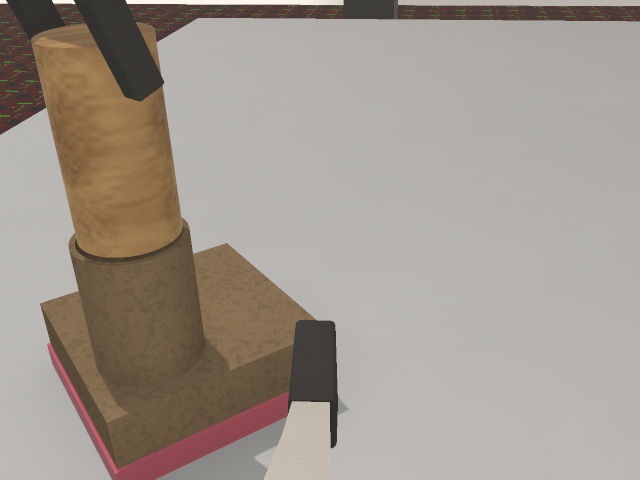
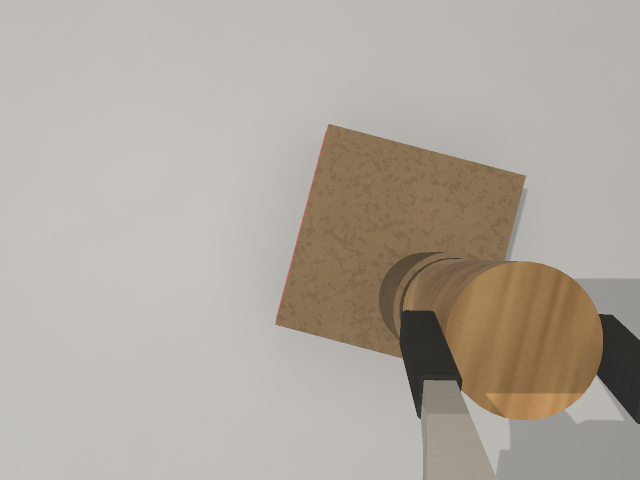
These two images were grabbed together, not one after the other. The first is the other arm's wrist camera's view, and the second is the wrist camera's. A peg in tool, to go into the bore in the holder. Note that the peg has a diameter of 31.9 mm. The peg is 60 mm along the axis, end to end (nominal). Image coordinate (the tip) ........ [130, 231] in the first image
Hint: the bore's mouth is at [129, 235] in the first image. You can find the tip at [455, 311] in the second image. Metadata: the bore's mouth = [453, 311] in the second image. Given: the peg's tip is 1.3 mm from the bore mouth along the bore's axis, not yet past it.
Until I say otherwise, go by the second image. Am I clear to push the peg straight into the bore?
Yes. It's lined up and straight, so guide it straight in.
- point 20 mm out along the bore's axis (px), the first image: [119, 176]
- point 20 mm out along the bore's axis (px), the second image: [469, 318]
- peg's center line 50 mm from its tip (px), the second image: [508, 333]
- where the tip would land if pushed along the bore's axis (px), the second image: [454, 310]
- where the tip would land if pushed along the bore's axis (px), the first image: [131, 235]
